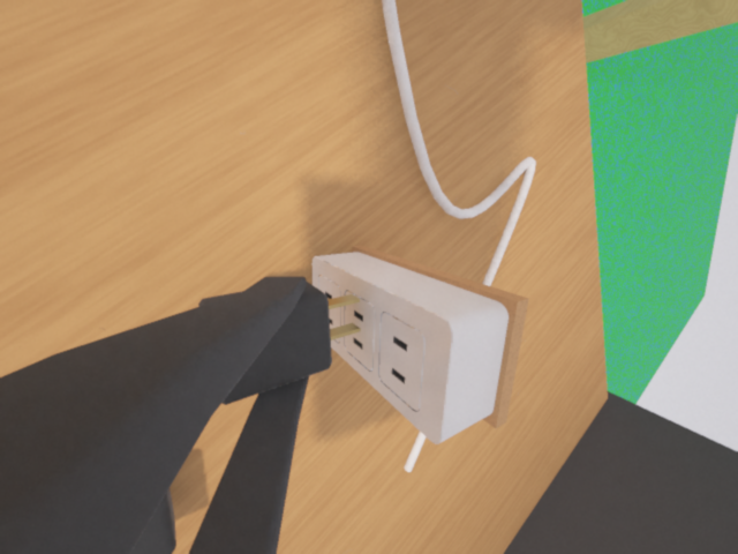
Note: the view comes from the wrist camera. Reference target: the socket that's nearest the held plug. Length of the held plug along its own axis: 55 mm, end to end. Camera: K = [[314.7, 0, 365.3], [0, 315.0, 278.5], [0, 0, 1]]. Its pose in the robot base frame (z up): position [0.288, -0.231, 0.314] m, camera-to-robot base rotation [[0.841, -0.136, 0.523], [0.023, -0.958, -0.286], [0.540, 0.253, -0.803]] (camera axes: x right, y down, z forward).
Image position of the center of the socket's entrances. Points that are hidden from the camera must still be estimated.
x=358, y=329

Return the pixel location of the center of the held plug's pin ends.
x=356, y=312

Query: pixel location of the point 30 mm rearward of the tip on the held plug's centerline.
x=284, y=331

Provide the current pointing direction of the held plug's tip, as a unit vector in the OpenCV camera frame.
[0.85, -0.17, 0.50]

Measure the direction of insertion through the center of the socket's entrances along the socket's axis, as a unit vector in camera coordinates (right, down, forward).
[0.84, -0.14, 0.52]

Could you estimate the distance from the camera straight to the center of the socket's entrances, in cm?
13.4 cm

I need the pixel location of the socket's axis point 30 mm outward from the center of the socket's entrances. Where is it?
x=289, y=347

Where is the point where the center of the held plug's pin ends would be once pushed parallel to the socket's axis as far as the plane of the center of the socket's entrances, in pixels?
x=360, y=311

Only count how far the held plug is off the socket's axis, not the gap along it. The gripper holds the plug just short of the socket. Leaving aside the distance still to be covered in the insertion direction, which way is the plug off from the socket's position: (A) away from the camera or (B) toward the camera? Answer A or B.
B

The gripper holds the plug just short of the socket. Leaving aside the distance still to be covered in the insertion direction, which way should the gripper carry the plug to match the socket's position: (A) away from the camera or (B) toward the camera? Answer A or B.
A

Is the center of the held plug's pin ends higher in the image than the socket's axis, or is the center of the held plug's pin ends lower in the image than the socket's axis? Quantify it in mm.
higher, 7.0 mm

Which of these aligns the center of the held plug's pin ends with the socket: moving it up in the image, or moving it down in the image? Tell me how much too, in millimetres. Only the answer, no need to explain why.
down, 7.0 mm

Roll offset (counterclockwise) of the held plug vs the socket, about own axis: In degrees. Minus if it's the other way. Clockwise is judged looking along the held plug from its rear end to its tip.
+1

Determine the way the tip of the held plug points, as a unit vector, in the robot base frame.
[1.00, 0.04, 0.01]

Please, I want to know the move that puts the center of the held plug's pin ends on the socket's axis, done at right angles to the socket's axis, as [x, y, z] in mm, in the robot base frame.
[0.0, -8.9, -1.9]

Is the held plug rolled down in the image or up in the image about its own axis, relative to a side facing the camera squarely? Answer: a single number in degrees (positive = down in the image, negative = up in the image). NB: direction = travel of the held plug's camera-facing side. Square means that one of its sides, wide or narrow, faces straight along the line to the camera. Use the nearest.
+26

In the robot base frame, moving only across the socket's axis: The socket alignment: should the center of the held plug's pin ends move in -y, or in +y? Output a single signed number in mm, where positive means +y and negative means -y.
-8.9
